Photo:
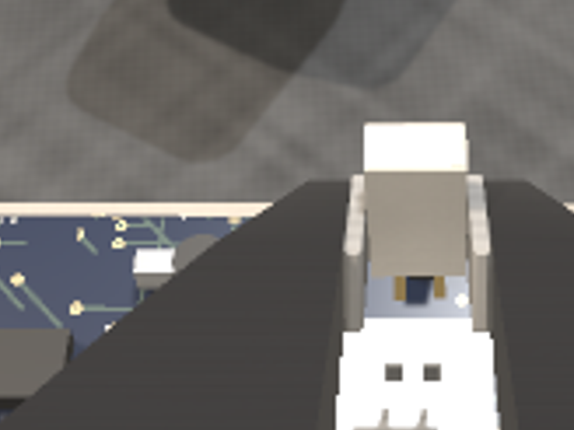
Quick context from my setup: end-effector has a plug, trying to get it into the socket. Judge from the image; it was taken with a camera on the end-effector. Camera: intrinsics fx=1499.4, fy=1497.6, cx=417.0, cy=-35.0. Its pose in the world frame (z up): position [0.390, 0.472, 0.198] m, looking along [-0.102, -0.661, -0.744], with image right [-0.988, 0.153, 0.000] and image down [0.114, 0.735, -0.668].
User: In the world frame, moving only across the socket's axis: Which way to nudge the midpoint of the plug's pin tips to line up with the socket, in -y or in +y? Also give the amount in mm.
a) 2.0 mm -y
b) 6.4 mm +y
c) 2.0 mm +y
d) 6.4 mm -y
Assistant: c

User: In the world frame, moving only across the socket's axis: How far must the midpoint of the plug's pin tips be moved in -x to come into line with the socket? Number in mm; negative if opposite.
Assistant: -0.9

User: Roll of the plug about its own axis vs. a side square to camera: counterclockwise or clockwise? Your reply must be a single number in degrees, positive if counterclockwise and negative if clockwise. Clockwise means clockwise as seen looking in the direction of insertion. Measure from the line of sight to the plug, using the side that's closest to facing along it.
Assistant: -1

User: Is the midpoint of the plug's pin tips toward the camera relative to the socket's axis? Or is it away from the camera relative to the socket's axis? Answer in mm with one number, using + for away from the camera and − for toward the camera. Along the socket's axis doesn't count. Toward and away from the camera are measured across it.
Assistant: +2.1

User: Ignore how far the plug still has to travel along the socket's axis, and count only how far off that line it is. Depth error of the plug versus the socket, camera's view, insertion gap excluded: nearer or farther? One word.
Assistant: farther

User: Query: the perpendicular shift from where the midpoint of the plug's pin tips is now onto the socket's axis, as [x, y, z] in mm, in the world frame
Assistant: [0.9, 2.0, 0.0]
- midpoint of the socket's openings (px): x=413, y=373
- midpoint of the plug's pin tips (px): x=419, y=294
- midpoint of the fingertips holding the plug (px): x=417, y=210
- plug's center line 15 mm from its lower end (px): x=416, y=199
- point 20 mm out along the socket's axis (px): x=412, y=262
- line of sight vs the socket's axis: 27 degrees
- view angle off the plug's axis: 30 degrees
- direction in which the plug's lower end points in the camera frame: [0.02, 0.68, 0.73]
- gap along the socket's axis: 11.0 mm
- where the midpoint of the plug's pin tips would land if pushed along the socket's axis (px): x=419, y=353
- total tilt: 1 degree
